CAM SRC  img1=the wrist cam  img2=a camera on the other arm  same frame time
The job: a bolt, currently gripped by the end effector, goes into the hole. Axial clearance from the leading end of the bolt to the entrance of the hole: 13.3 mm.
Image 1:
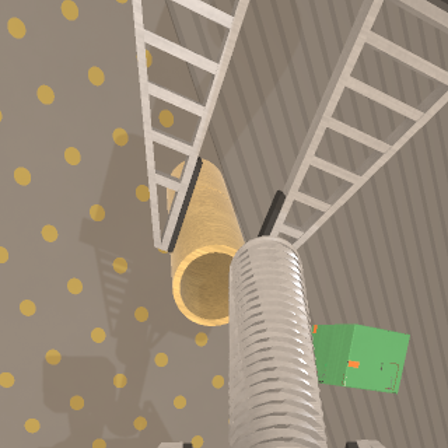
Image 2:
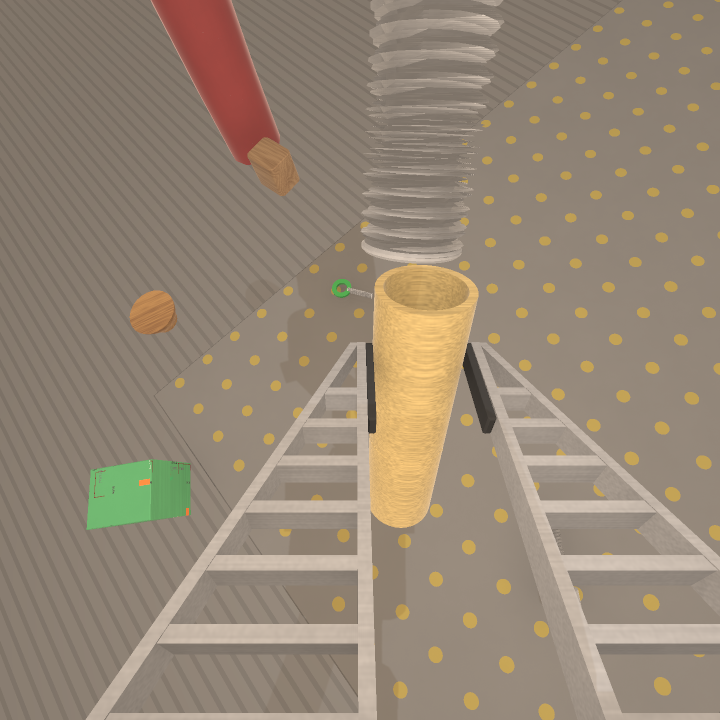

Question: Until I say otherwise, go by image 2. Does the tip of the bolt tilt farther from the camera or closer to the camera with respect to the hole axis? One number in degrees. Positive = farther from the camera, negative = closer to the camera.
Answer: -10.2
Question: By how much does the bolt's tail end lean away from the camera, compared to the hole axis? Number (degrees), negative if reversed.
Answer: 10.2
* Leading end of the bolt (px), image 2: (410, 250)
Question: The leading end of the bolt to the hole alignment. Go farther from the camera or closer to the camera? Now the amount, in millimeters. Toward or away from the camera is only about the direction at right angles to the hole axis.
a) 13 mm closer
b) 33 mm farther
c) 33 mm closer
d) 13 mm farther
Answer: d
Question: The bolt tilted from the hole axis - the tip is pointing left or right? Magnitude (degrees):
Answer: 0.4 degrees left
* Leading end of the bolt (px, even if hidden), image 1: (265, 269)
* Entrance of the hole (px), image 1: (214, 287)
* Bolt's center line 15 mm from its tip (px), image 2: (422, 138)
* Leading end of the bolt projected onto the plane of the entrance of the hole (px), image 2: (403, 322)
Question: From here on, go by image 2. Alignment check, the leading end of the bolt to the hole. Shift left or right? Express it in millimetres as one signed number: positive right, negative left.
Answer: 3
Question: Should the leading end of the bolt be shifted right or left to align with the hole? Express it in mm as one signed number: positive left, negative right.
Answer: -3
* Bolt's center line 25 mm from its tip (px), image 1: (270, 341)
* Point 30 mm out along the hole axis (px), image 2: (449, 110)
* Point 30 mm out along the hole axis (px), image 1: (226, 349)
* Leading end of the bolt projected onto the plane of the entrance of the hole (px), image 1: (256, 246)
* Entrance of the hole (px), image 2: (425, 287)
